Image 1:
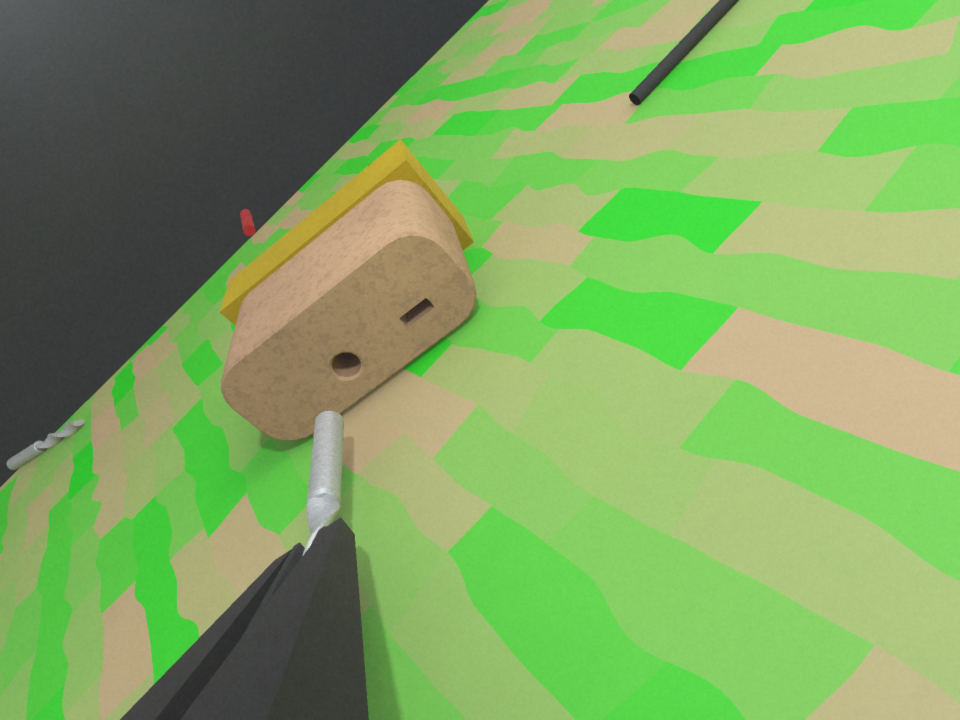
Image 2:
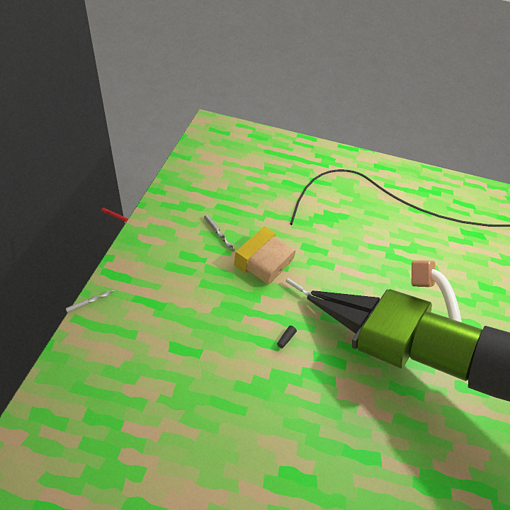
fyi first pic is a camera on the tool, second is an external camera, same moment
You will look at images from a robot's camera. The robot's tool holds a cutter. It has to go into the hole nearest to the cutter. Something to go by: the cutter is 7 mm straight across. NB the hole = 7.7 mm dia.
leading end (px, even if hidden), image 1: [329, 420]
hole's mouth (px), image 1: [346, 366]
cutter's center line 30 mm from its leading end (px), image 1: [323, 503]
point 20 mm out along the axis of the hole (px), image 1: [346, 409]
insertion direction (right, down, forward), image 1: [-0.16, -0.52, 0.84]
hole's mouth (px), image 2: [280, 270]
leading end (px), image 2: [286, 279]
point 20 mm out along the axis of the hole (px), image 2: [290, 277]
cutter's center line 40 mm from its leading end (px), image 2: [308, 294]
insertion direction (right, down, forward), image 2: [-0.79, -0.53, 0.31]
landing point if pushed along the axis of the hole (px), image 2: [277, 273]
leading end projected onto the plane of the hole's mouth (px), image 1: [330, 382]
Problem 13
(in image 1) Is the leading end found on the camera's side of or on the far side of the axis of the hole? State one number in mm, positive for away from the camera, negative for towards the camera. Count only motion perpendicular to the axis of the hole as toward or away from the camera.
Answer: 5
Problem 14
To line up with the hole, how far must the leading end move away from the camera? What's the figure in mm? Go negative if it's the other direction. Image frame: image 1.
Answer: -5
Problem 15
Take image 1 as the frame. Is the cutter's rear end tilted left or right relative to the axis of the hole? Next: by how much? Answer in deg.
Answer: left, 1 deg
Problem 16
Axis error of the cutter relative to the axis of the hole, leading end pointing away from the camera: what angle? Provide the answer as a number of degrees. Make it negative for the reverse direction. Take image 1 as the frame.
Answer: 1
